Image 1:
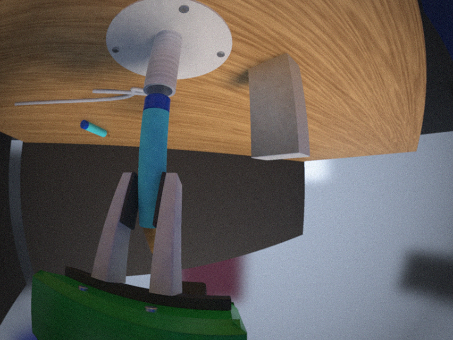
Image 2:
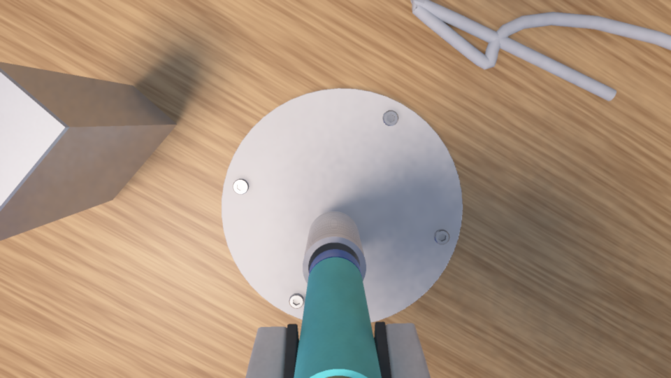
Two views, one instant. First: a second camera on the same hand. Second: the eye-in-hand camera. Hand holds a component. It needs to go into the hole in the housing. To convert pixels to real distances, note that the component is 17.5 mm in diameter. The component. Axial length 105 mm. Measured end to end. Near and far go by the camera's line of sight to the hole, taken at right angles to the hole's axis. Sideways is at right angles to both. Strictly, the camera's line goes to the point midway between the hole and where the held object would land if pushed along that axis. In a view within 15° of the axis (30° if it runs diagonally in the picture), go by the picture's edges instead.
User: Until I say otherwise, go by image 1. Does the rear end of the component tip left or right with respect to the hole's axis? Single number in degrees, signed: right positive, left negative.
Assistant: 0

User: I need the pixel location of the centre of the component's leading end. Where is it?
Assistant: (157, 98)

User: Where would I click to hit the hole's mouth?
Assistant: (159, 91)

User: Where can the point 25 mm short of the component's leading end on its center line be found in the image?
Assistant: (154, 134)

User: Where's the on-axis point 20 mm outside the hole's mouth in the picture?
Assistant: (156, 118)

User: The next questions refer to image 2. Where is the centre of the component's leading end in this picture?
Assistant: (335, 273)

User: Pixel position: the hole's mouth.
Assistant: (334, 267)

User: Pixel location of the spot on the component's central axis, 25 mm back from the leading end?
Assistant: (335, 300)

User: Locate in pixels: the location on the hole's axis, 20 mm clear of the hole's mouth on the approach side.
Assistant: (334, 286)

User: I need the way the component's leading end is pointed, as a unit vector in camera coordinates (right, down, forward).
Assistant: [-0.01, -0.15, 0.99]

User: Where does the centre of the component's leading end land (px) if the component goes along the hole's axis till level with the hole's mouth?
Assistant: (334, 268)

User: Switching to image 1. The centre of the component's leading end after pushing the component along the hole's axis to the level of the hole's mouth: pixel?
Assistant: (158, 90)
